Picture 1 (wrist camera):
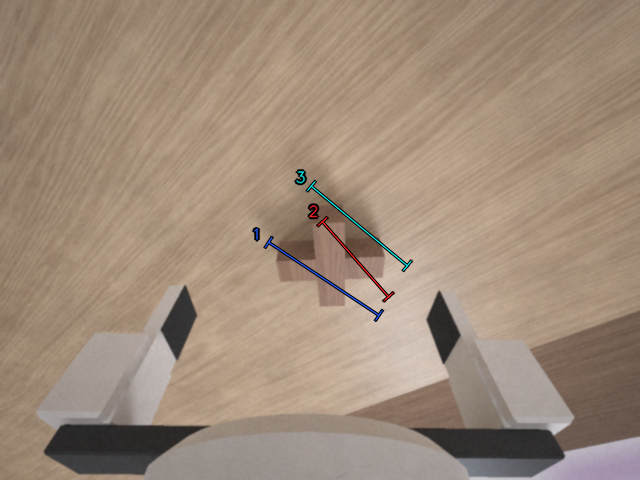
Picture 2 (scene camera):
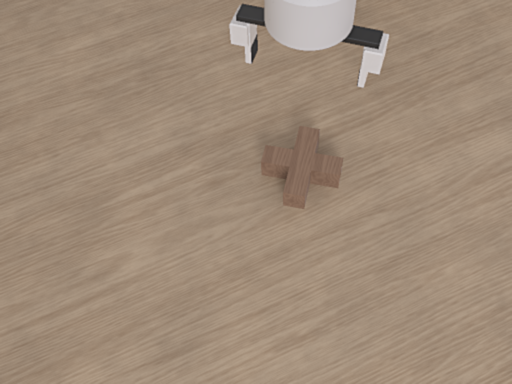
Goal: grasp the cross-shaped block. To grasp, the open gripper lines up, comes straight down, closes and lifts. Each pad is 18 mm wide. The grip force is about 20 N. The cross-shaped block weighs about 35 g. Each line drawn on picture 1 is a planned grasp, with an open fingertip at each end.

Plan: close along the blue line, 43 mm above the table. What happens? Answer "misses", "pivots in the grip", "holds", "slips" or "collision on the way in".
misses
